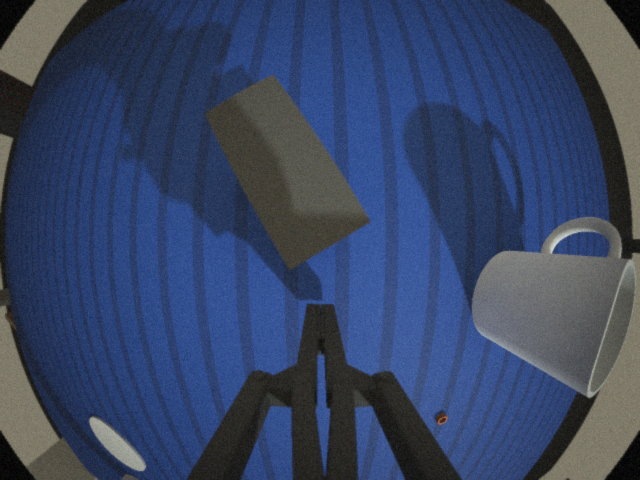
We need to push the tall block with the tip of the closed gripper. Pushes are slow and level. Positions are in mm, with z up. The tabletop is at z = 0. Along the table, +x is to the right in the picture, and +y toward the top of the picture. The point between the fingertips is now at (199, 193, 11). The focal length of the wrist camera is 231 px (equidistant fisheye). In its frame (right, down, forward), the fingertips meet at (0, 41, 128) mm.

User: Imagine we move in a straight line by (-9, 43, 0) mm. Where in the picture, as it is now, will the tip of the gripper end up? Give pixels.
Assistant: (304, 236)

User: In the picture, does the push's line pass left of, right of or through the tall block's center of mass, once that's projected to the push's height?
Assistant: Through it

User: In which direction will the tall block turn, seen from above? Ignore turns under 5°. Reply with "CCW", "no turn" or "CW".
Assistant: no turn

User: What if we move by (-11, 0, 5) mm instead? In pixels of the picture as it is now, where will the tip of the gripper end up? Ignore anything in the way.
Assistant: (300, 314)

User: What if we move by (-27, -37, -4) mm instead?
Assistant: (277, 362)
